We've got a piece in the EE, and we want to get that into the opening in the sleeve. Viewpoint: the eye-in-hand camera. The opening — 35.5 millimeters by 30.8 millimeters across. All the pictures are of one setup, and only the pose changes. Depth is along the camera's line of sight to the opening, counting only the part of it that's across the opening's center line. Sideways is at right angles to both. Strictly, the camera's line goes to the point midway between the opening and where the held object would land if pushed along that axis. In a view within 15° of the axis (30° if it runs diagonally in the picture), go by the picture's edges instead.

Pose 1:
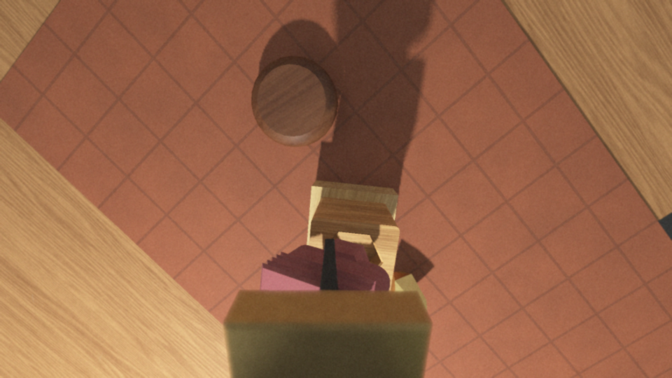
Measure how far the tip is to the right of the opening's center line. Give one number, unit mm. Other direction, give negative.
-2.2
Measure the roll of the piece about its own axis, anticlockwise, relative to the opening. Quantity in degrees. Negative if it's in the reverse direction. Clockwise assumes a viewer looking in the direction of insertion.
-1
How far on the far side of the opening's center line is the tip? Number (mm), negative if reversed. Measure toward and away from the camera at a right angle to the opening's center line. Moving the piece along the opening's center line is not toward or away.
-0.2
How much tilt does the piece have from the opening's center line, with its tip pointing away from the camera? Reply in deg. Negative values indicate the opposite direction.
6
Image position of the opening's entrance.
(351, 258)
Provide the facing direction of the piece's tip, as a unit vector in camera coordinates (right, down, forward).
[0.36, -0.10, 0.93]
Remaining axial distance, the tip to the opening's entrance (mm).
5.6 mm

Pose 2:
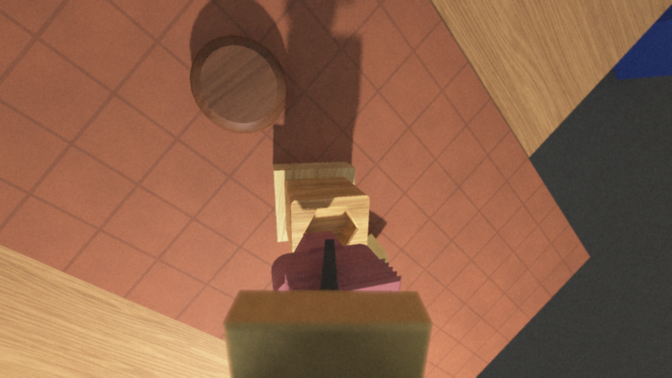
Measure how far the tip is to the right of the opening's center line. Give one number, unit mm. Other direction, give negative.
-13.3
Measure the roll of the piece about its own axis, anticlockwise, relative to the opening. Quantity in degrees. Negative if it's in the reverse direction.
-1
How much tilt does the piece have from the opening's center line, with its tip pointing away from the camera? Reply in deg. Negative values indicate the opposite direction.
0
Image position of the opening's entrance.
(331, 231)
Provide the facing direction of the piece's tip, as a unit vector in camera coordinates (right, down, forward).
[-0.31, -0.25, 0.92]
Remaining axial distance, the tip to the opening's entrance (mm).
20.3 mm

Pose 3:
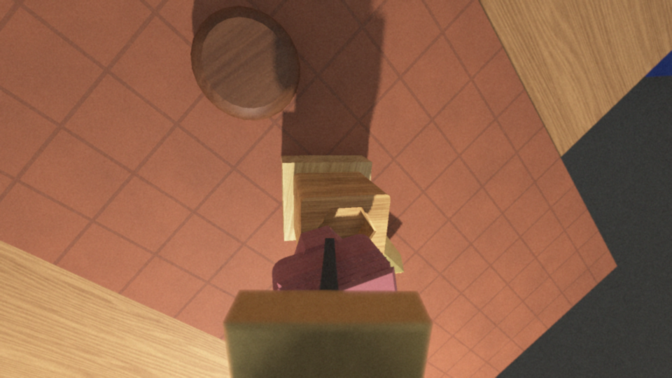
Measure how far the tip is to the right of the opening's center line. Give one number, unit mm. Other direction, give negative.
-17.1
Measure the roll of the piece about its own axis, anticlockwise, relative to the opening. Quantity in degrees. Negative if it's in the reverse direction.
13
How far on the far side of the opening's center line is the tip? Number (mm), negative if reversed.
1.0
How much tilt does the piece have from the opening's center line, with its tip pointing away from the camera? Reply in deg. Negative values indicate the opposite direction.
1
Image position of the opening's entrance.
(345, 233)
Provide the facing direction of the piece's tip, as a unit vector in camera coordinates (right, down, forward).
[-0.27, -0.28, 0.92]
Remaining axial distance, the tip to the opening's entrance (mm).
1.4 mm

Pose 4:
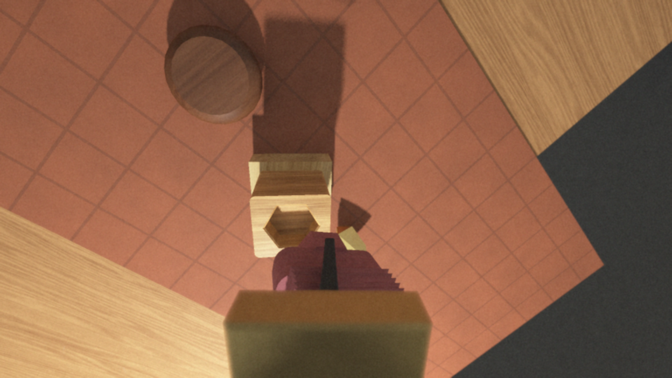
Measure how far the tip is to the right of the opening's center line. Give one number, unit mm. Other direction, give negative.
15.1
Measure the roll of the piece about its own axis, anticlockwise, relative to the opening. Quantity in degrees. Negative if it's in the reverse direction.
-11
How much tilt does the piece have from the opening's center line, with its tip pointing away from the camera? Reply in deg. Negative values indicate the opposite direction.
5
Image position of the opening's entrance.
(292, 227)
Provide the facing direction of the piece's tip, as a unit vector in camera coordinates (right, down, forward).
[-0.27, -0.28, 0.92]
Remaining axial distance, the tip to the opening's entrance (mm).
29.9 mm

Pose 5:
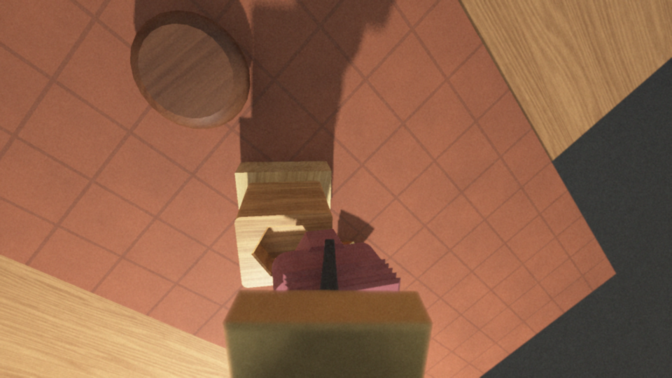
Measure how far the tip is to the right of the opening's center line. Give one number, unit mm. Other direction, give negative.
17.9
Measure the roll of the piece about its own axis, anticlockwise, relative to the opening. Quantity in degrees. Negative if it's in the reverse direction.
0
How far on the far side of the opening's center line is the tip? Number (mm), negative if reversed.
1.2
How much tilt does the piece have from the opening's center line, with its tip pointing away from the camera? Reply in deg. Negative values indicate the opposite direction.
5
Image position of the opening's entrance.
(286, 251)
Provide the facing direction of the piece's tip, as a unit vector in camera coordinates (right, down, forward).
[-0.27, -0.28, 0.92]
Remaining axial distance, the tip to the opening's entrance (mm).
1.9 mm

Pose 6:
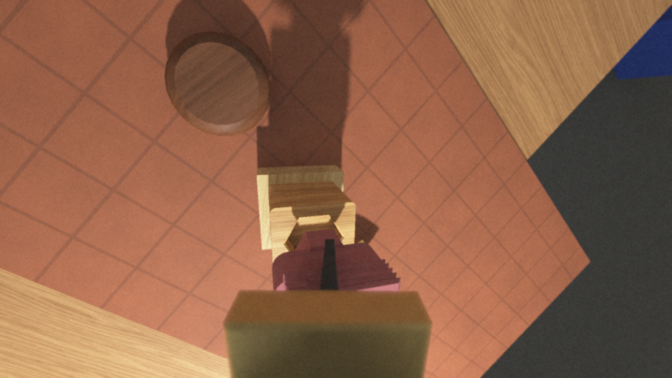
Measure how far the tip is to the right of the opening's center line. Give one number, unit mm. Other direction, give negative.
0.0
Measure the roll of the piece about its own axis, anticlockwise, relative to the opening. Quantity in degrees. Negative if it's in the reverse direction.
0
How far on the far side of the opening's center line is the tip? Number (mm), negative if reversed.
0.0
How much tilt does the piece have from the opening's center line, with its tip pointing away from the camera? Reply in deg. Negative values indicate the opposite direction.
0
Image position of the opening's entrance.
(314, 240)
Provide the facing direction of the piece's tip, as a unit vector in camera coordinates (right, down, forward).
[-0.27, -0.28, 0.92]
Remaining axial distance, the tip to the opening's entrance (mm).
12.3 mm

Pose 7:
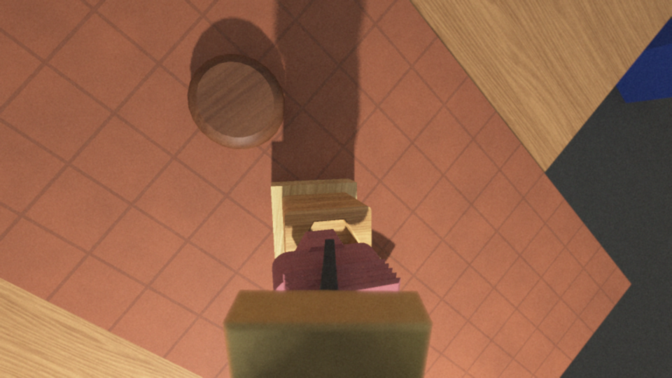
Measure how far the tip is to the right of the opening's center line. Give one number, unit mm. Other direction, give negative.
-6.7
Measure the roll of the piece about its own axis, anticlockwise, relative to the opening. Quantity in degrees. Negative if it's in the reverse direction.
0
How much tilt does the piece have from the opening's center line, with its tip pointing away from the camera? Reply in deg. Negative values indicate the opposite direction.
-8
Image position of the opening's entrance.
(330, 246)
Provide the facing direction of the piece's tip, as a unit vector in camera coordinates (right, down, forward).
[-0.27, -0.28, 0.92]
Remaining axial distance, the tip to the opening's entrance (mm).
4.2 mm
